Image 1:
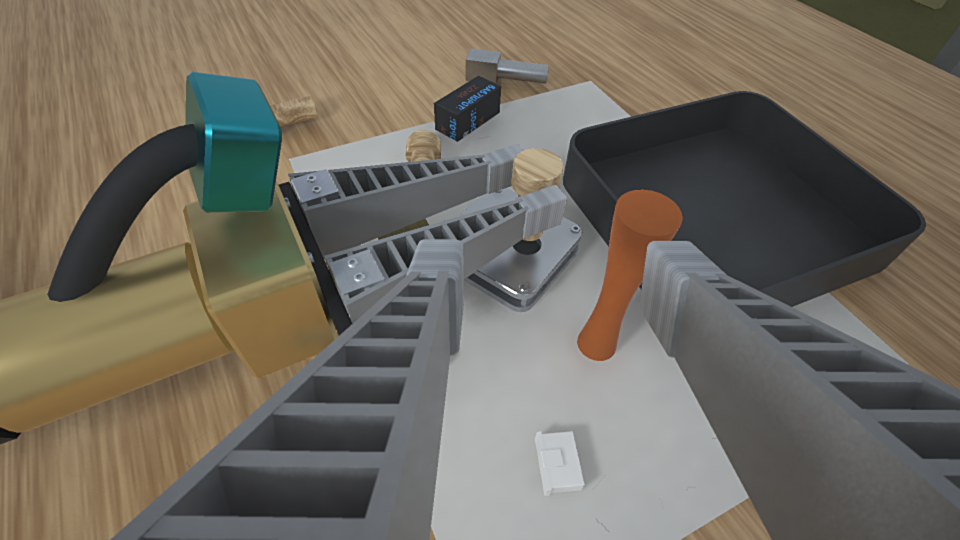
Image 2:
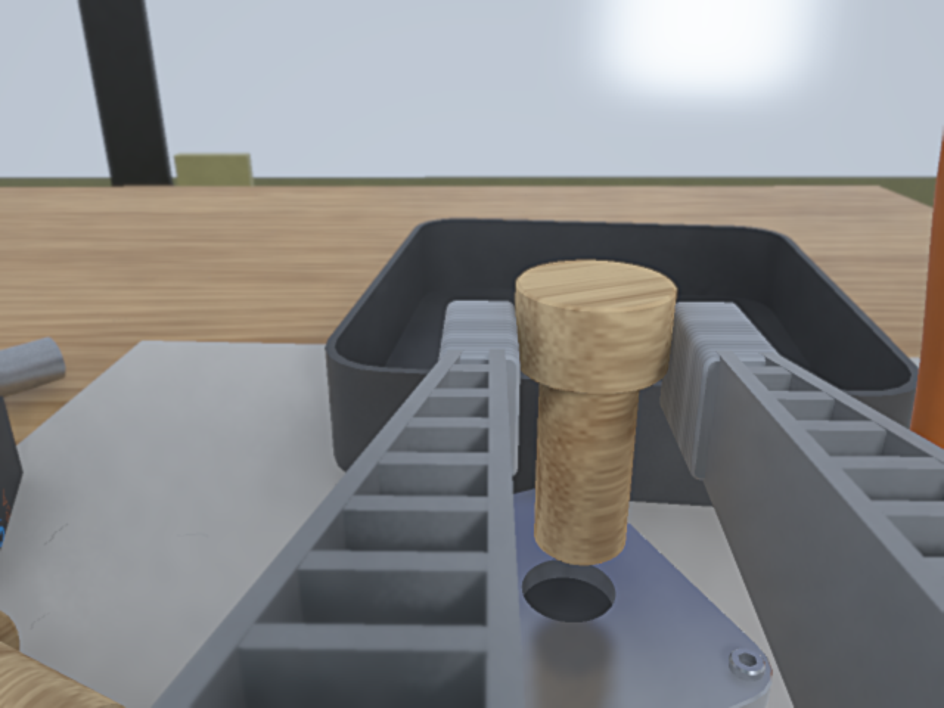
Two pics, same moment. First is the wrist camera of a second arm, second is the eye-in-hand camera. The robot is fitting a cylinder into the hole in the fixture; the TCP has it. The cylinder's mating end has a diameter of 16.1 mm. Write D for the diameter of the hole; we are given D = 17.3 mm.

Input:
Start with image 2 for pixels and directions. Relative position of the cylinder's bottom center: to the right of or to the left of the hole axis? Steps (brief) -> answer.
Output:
Bottom at (579, 539), hole at (568, 589)
Gap along the axis ≈ 12.0 mm
Pushed straight in, it lands at (575, 592)
Its miss has a component of 7.7 px to the right
Scale that way ≈ 5.48 px/mm
Offset = 7.7 / 5.48 = 1.4 mm
=> right
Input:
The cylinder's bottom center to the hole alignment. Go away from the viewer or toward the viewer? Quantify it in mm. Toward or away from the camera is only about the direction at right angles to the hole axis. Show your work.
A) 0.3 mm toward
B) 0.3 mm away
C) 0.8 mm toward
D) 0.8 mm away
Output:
Image 2: bottom at (579, 539), hole at (568, 589)
Image 1: bottom at (528, 231), hole at (526, 243)
Let g be the gap along the axis, d the offset away from image 2's camera, and s the offset to the right in image 2
s ≈ 1.4 mm
In image 2 it looks 8.6 mm out along the axis: 0.76 g + 0.64 d = 8.6
In image 1 it looks 0.0 mm across the axis (right is positive): 0.87 d + 0.49 s = 0.0
Solving: g = 12.0 mm, d = -0.8 mm
=> D
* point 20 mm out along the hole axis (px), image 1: (530, 219)
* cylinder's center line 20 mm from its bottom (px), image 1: (532, 205)
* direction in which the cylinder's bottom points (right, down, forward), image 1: [-0.03, 0.63, 0.78]
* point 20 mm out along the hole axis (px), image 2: (573, 497)
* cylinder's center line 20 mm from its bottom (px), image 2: (585, 440)
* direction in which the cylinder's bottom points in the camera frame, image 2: [0.00, 0.92, 0.39]
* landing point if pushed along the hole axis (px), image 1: (526, 245)
